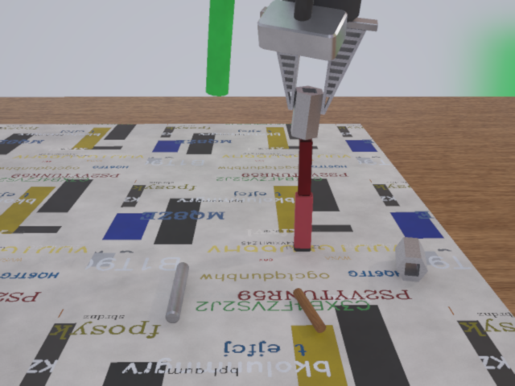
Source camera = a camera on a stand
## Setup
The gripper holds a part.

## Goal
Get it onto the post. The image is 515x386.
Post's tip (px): (306, 138)
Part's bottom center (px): (303, 134)
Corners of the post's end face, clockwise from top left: (300, 137), (311, 137), (311, 140), (300, 140)
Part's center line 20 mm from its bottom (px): (306, 114)
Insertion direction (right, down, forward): [0.00, 0.93, 0.36]
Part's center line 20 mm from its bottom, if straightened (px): (304, 113)
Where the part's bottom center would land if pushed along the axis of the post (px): (303, 139)

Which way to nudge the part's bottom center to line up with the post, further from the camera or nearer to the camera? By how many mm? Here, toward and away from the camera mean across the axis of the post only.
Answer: Can't tell exactly from this view: probably between 2 mm nearer and 14 mm further. A closer look or another angle would help.

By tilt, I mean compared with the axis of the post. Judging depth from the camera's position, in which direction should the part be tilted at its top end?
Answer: Away from the camera's position

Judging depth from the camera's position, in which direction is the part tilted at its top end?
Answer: Toward the camera's position
